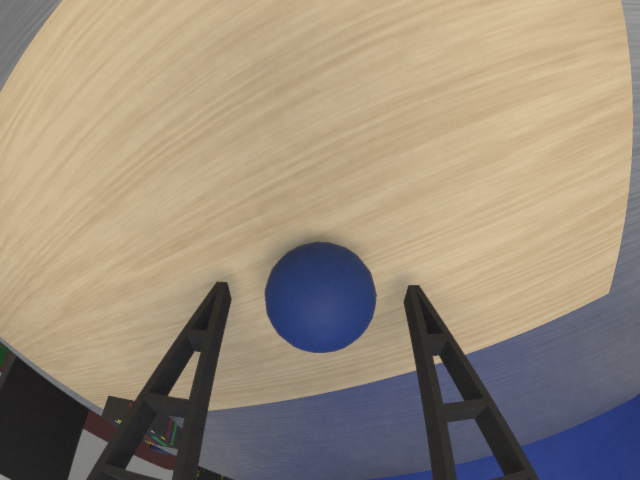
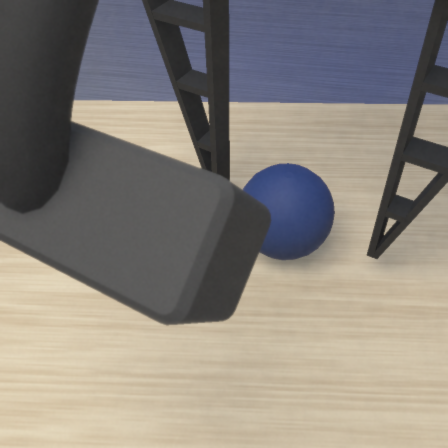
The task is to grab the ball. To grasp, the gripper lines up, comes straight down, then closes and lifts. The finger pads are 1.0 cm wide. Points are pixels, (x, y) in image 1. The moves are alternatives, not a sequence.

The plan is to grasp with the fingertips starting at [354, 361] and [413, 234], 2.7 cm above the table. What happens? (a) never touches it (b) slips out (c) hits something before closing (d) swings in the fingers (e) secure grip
b

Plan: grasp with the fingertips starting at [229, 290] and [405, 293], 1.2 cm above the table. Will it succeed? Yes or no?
Yes

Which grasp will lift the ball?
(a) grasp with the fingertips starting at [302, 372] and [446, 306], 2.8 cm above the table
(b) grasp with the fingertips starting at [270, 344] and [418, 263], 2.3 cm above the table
(b)

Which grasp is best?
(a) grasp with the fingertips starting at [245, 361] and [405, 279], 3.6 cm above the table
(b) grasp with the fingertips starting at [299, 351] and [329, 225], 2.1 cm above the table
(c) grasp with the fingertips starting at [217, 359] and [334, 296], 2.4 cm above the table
(b)
